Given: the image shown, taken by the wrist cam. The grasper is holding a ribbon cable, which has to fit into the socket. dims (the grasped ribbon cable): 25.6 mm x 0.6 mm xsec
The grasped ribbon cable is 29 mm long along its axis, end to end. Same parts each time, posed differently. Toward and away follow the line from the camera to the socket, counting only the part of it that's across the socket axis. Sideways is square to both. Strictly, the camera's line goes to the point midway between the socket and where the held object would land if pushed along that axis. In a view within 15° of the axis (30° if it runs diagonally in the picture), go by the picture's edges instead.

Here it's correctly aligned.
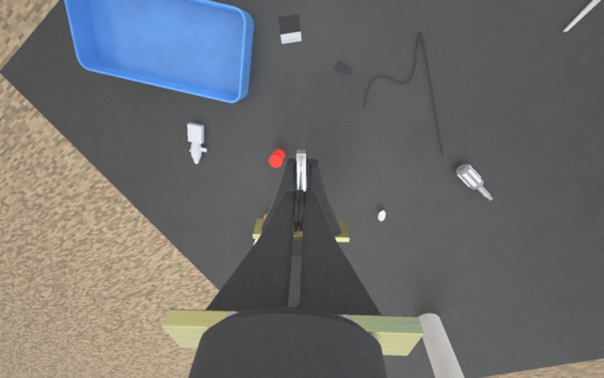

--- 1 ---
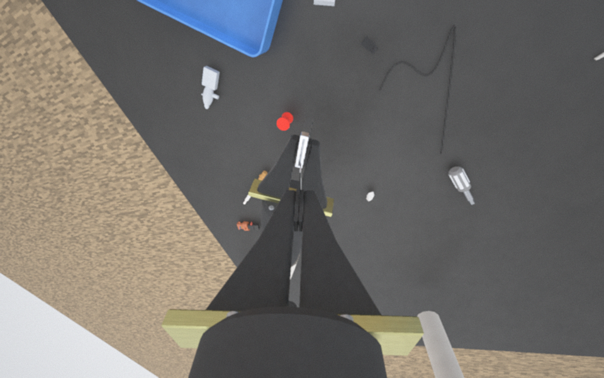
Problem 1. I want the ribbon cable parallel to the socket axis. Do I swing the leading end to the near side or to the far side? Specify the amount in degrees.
Near side, 10°
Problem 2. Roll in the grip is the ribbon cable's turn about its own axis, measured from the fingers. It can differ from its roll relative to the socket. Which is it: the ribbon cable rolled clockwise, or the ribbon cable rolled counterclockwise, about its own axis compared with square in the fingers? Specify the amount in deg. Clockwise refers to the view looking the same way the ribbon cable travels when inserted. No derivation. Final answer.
0°
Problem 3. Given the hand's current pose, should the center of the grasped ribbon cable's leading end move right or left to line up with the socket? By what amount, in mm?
Left, 5 mm
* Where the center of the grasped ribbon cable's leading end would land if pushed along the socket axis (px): (308, 149)

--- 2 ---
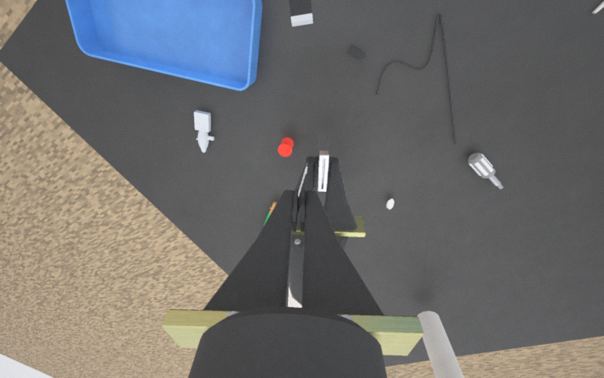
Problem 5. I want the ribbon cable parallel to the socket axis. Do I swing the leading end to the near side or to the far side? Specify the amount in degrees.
Far side, 1°
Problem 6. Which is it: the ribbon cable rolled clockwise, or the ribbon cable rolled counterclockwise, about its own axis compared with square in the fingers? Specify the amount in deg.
Clockwise, 13°
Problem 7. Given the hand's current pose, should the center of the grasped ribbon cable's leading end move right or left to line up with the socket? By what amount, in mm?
Right, 13 mm
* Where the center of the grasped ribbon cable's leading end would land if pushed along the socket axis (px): (303, 173)

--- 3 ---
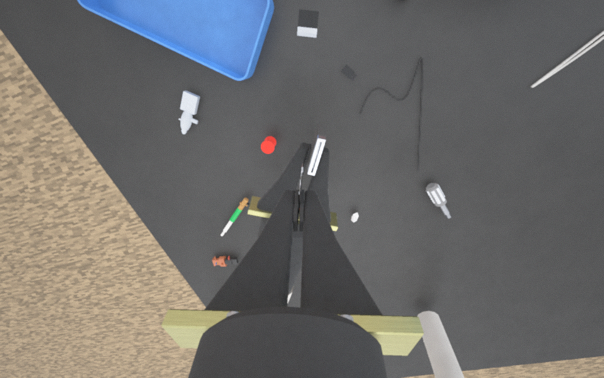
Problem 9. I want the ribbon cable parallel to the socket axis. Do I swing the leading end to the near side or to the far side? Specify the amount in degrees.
Near side, 3°
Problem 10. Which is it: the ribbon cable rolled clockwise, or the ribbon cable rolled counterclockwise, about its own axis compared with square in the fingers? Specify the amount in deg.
Clockwise, 6°
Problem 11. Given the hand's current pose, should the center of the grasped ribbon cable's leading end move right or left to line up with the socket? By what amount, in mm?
Right, 10 mm
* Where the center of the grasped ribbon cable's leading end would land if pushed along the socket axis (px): (301, 160)

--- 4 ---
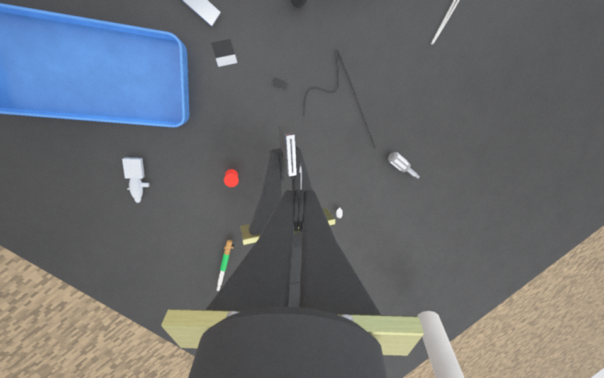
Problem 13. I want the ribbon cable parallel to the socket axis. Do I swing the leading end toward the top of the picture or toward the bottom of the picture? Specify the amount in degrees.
Down, 8°
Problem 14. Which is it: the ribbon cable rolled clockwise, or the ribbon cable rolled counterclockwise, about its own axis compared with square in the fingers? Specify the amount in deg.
0°
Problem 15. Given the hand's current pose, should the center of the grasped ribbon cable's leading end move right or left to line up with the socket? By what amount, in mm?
Right, 1 mm
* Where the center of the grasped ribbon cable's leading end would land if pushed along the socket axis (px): (291, 164)

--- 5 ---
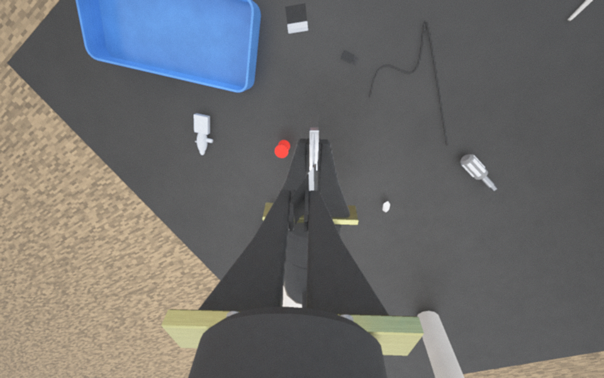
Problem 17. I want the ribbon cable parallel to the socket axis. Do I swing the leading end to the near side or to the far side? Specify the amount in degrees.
Far side, 7°
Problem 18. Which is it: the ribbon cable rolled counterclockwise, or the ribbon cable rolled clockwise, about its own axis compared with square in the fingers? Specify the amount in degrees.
Counterclockwise, 2°
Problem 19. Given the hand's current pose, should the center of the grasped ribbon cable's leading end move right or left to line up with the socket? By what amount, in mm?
Left, 1 mm
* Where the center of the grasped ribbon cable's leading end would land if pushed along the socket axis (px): (315, 161)

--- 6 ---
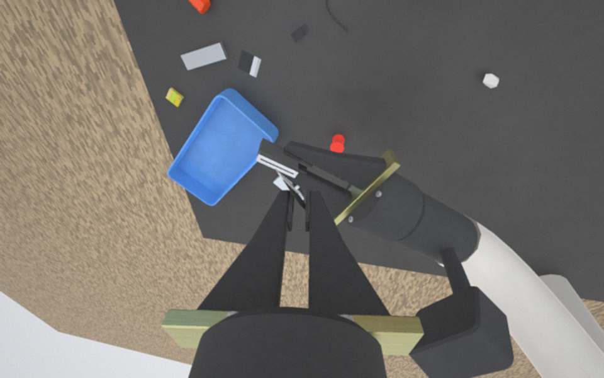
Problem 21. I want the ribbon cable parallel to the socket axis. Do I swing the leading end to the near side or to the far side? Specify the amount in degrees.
Far side, 8°
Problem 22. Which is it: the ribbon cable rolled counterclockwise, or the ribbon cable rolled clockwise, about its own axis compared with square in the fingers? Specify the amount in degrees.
Counterclockwise, 23°
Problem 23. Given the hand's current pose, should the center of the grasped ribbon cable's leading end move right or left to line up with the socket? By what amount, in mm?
Left, 5 mm
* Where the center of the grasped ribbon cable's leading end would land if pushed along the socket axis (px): (286, 160)

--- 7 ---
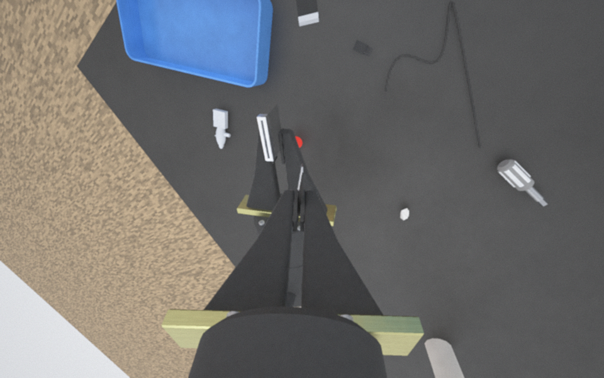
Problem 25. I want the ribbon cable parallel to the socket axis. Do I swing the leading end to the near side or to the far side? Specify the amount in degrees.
Near side, 9°
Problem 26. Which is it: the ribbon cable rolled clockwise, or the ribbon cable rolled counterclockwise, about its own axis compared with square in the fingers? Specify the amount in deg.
Clockwise, 9°
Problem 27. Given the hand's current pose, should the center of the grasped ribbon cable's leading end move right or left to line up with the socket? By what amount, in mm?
Left, 31 mm
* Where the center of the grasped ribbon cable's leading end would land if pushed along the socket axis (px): (302, 173)
